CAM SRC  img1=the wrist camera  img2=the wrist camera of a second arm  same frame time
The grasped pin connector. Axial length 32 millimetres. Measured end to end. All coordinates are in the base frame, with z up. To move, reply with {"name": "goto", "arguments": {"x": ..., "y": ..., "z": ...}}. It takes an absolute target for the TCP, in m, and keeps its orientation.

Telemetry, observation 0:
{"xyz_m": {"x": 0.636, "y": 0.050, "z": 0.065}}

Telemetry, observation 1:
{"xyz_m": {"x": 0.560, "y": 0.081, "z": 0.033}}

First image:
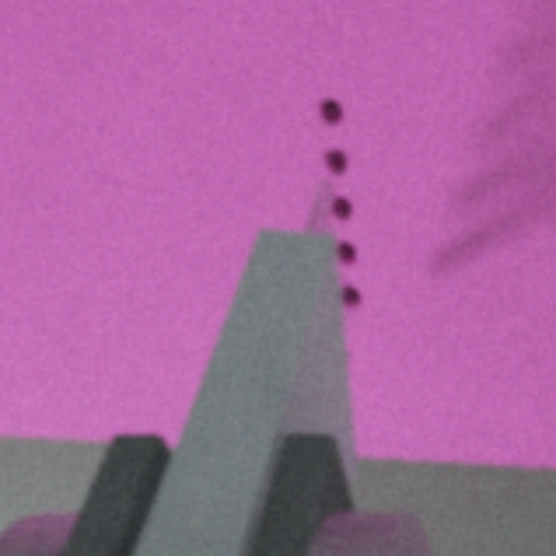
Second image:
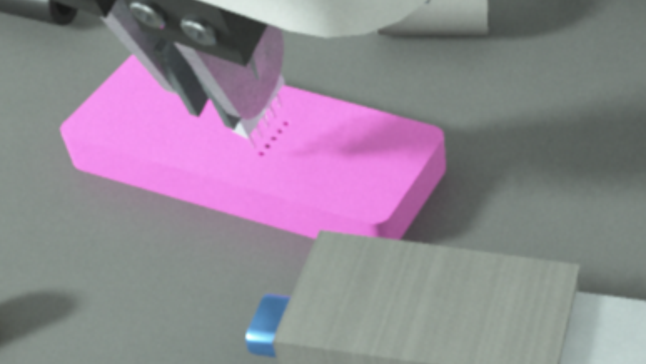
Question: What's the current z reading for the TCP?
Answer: 0.033

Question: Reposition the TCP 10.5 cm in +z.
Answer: {"name": "goto", "arguments": {"x": 0.560, "y": 0.081, "z": 0.138}}
